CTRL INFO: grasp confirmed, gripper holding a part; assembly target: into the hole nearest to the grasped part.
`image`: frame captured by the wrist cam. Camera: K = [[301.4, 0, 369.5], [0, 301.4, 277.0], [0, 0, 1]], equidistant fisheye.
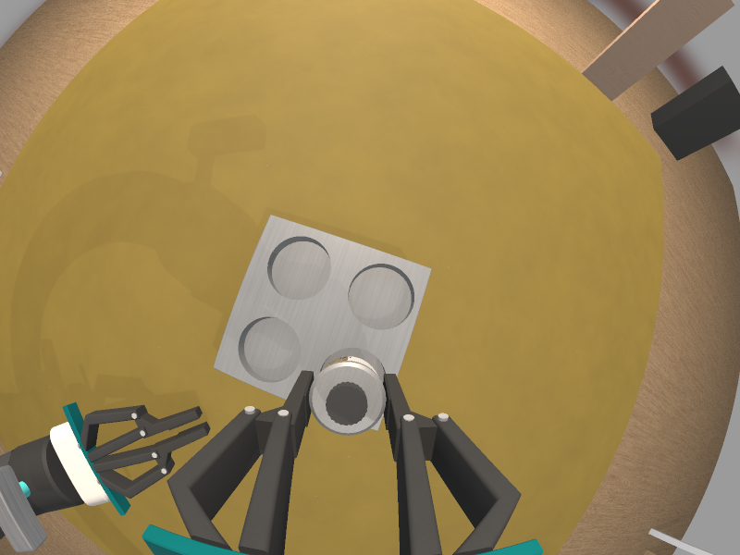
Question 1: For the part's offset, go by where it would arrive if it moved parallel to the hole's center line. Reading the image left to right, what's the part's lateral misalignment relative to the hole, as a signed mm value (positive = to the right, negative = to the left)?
-2 mm

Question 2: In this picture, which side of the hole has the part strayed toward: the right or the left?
It has strayed toward the left.

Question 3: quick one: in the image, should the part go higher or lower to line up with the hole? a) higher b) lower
a

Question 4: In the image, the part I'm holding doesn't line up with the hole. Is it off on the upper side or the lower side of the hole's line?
lower

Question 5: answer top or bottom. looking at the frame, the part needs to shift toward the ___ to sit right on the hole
top
